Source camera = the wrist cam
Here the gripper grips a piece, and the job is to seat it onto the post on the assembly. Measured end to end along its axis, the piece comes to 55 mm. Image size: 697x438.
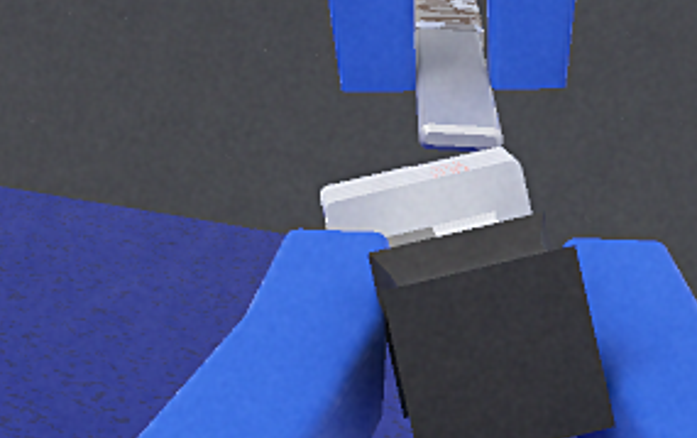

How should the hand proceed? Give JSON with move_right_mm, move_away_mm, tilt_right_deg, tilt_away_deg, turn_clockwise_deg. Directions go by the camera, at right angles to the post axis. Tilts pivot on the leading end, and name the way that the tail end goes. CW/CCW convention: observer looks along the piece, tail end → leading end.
{"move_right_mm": 4.6, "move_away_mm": -2.1, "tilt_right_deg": -5, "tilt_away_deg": 7, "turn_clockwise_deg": 16}

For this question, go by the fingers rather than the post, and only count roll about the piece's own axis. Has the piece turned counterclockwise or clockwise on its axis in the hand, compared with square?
counterclockwise

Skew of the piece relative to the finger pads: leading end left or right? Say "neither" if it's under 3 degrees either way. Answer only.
left
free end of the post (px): [461, 140]
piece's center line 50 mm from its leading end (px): [490, 343]
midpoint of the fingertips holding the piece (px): [474, 289]
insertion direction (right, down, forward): [0.01, -0.10, 1.00]
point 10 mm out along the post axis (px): [464, 164]
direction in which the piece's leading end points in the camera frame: [-0.07, 0.03, 1.00]

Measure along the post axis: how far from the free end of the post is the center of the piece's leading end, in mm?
Can't tell exactly from nearly end-on: roughly 3 to 27 mm. A look from the side would help.
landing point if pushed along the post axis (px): [421, 162]
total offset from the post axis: 5.0 mm
